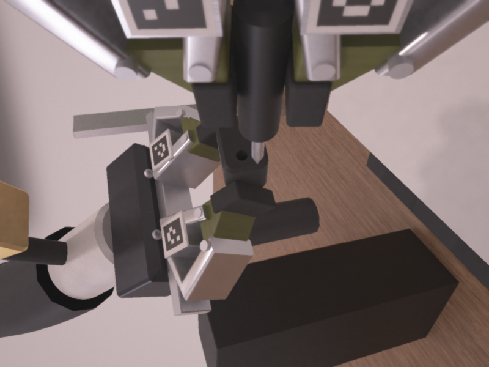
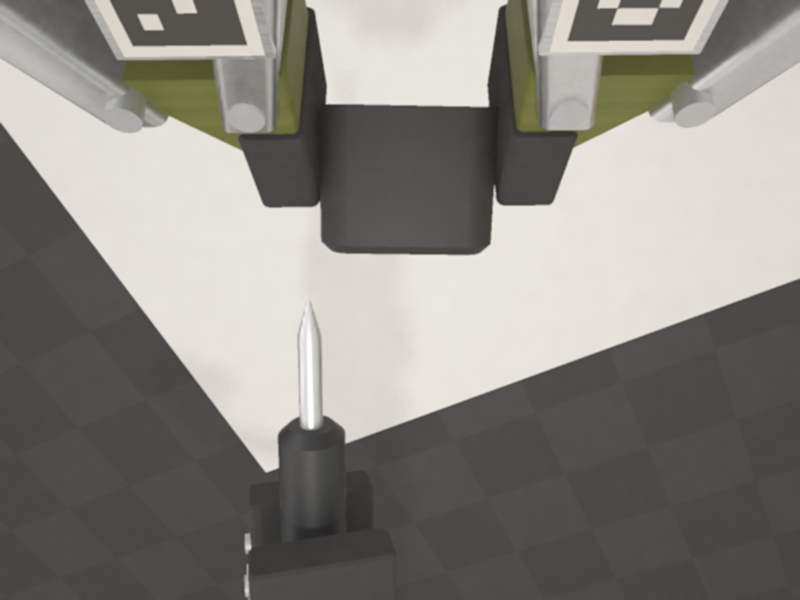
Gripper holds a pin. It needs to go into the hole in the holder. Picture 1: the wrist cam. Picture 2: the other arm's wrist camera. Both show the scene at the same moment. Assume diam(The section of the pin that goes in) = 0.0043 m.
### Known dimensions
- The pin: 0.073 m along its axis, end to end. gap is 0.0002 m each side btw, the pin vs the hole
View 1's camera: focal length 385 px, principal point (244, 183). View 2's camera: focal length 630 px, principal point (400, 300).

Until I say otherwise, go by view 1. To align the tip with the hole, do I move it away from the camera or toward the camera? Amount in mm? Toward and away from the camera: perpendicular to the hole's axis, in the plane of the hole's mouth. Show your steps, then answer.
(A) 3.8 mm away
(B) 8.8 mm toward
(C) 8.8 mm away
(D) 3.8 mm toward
View 1: tip at (257, 163), hole at (241, 155)
View 2: tip at (308, 300), hole at (364, 245)
Let g be the gap along the axis, d the offset away from view 1's camera, and s the offset to the right in view 1
s ≈ 5.9 mm
In view 1 it looks -3.0 mm out along the axis: 0.47 g + 0.88 d - 0.04 s = -3.0
In view 2 it looks 9.6 mm out along the axis: 0.98 g - 0.03 d - 0.19 s = 9.6
Solving: g = 10.7 mm, d = -8.8 mm
Final answer: C
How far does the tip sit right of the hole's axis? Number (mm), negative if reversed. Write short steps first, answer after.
Tip at (257, 163), hole at (241, 155)
Gap along the axis ≈ 10.7 mm
Pushed straight in, it lands at (256, 175)
Its miss has a component of 14.8 px right
Scale that way ≈ 2.49 px/mm
Offset = 14.8 / 2.49 = 5.9 mm
Final answer: 5.9
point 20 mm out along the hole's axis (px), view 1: (240, 129)
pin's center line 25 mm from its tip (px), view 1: (258, 126)
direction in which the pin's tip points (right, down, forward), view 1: [0.01, 0.40, 0.92]
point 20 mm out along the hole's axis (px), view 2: (364, 359)
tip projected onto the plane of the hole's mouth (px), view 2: (307, 240)
